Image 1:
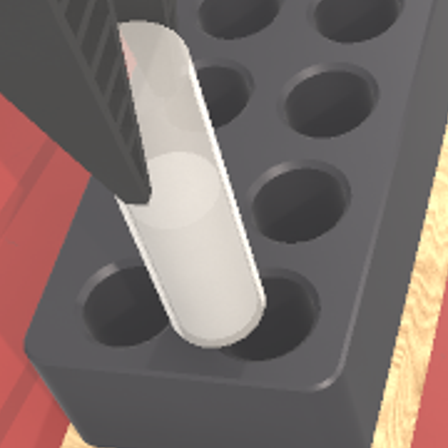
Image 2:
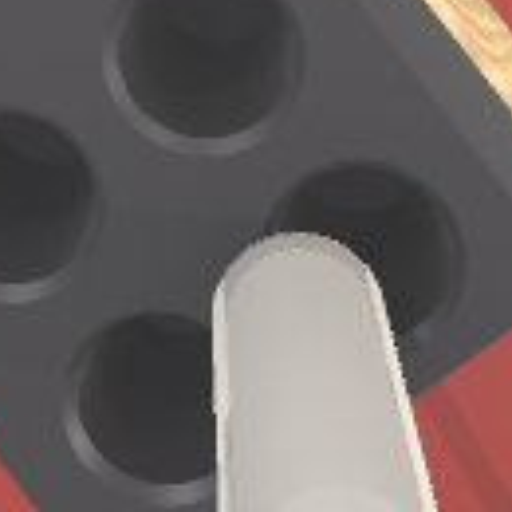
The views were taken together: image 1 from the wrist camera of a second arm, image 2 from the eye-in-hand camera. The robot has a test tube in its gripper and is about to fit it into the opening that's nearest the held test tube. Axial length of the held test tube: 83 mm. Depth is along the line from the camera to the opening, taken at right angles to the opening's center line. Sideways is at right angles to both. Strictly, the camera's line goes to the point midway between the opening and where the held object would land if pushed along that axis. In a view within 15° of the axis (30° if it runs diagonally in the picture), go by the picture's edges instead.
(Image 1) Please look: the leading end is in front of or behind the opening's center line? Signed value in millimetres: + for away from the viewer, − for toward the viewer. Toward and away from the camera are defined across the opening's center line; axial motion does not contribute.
5.8
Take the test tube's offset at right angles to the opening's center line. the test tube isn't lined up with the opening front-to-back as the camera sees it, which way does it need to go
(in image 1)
forward, toward the camera
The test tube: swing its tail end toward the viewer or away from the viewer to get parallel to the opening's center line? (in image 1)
away
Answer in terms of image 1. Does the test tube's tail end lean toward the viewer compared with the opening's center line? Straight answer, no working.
yes
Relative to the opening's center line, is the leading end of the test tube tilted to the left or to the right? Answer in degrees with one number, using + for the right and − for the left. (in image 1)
-1
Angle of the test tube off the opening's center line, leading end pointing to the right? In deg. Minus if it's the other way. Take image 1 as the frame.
-1
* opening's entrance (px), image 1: x=263, y=313
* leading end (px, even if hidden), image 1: x=217, y=307
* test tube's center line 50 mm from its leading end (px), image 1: x=169, y=178
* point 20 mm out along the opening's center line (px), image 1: x=243, y=261
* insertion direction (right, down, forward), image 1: [0.17, 0.55, 0.82]
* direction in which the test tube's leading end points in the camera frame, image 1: [0.11, 0.48, 0.87]
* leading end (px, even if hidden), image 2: x=297, y=313
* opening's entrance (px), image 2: x=362, y=260
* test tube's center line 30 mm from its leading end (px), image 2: x=320, y=469
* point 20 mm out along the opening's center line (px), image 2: x=367, y=350
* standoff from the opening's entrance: 1.1 mm
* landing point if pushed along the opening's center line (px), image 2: x=297, y=308
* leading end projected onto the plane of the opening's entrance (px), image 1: x=219, y=310
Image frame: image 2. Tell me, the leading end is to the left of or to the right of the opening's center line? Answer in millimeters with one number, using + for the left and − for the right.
8.5
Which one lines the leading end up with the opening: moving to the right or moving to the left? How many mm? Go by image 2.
right, 8.5 mm
